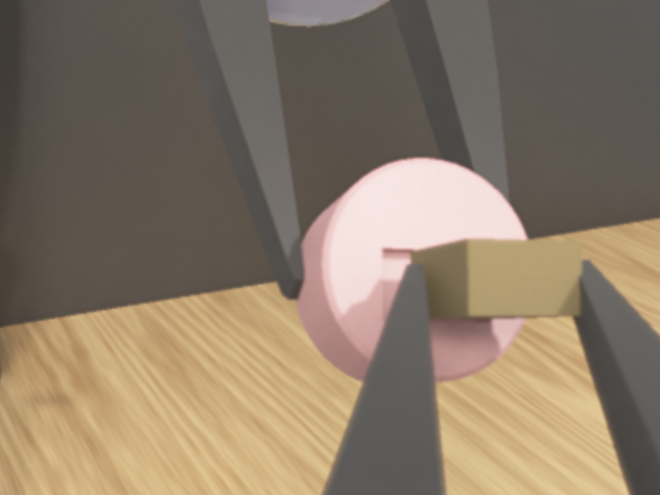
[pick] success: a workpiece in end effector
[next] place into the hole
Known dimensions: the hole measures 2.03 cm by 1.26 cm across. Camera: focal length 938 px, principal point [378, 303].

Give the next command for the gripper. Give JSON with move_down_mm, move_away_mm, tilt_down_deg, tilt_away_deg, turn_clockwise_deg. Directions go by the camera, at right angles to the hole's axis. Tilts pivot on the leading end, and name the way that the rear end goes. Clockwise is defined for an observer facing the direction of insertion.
{"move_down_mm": -1.5, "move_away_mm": -1.8, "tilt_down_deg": -6, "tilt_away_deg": 0, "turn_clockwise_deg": 1}
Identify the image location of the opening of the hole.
[437, 285]
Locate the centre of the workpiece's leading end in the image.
[462, 285]
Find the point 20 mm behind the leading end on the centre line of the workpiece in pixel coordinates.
[520, 278]
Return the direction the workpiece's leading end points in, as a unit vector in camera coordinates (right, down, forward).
[-0.35, 0.03, 0.94]
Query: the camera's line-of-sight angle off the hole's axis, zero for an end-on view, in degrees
24 degrees
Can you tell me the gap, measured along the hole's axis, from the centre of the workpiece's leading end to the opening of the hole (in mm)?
5.5 mm
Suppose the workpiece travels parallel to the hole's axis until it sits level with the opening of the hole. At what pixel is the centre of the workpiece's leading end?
[449, 290]
